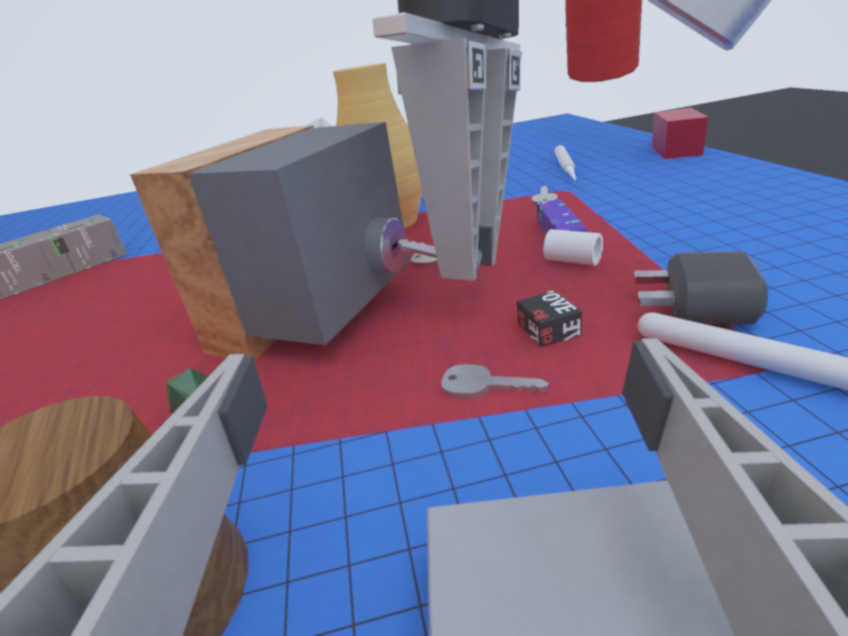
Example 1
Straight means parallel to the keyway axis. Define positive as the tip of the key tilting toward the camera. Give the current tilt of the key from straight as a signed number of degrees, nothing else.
10
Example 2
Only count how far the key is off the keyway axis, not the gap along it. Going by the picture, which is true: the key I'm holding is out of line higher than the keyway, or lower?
higher
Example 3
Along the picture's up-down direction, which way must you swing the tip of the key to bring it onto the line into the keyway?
Downward
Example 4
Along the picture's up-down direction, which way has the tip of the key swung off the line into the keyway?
Upward
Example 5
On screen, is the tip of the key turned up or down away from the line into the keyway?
up
